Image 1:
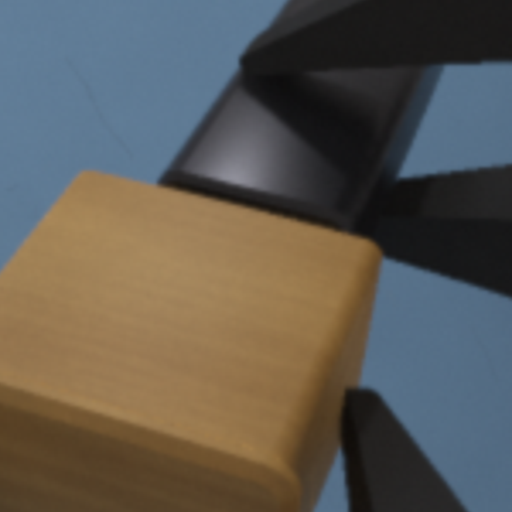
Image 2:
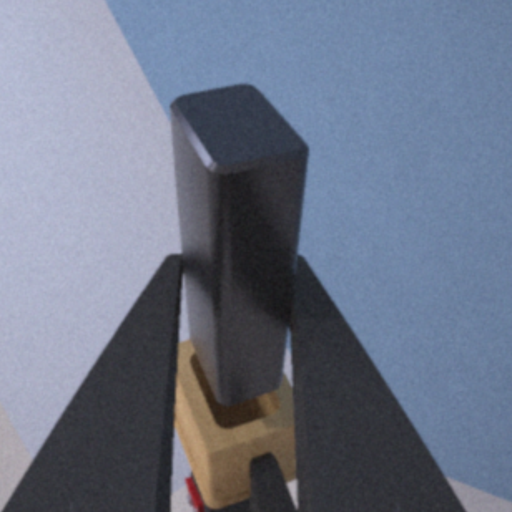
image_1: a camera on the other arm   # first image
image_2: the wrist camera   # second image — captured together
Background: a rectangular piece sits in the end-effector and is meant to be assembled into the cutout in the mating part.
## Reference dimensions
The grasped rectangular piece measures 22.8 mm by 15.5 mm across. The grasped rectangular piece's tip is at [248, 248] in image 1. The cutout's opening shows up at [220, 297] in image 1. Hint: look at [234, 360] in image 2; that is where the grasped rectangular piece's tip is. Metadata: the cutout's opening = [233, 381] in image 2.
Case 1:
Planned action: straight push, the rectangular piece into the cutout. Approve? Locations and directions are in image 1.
Yes. It's lined up and straight, so slide it straight in.
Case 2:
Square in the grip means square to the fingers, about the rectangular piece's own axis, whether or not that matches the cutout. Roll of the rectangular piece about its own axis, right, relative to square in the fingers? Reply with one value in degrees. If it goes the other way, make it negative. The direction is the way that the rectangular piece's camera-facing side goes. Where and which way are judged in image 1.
21.8
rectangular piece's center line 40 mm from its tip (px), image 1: [340, 83]
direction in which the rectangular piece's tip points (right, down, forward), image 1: [-0.38, 0.70, -0.60]
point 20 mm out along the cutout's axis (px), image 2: [234, 331]
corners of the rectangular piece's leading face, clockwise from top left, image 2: [191, 334], [245, 318], [281, 386], [222, 406]
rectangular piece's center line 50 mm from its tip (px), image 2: [235, 186]
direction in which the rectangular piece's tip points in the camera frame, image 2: [-0.01, 0.63, 0.78]
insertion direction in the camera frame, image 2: [-0.02, 0.63, 0.78]
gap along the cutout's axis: 9 mm
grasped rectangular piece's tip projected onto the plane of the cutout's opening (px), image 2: [234, 381]
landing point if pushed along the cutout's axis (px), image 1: [220, 297]
